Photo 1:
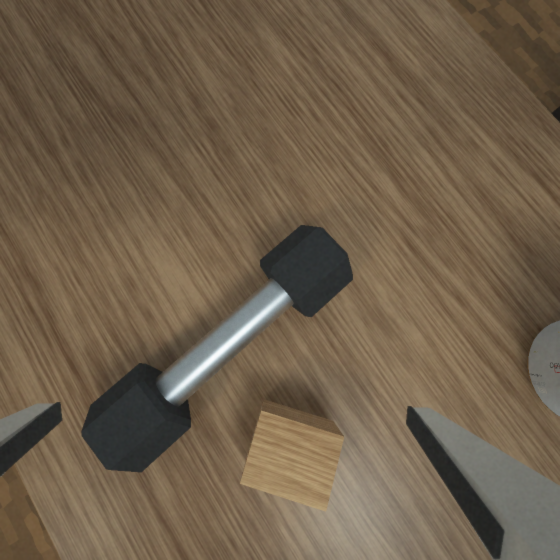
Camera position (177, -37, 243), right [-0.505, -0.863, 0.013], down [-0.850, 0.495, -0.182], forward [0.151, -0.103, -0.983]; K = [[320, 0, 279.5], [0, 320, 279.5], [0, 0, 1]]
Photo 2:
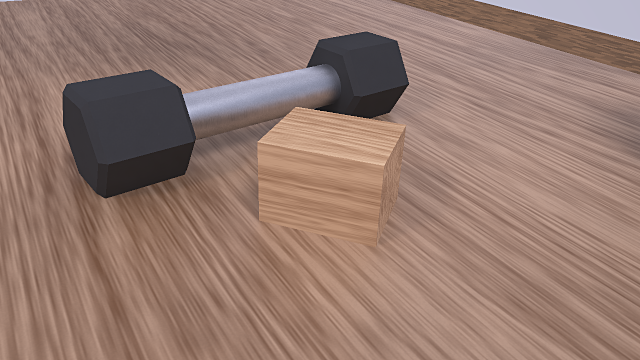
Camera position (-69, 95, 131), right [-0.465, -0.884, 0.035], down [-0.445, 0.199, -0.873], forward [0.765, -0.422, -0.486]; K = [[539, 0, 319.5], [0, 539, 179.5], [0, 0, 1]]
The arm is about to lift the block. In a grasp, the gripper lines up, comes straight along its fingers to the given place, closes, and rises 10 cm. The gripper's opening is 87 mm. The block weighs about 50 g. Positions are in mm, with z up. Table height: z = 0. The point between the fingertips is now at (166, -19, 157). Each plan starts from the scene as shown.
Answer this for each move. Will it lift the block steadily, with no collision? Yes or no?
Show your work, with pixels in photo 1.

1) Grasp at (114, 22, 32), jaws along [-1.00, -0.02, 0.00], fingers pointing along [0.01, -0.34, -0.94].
Open fingertips: (207, 415) and (280, 551)
Their height above the table: 32 mm
Way in: clear.
The fingers overlap it by 5 mm from their tips.
They meet a corner or a slope.
That's too steep for friction to hold.
Answer: No

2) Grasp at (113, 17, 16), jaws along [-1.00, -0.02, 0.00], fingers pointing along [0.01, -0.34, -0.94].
Open fingertips: (220, 407) and (288, 531)
Their height above the table: 16 mm
Way in: clear.
The fingers overlap it by 22 mm from their tips.
They meet a corner or a slope.
That's too steep for friction to hold.
Answer: No
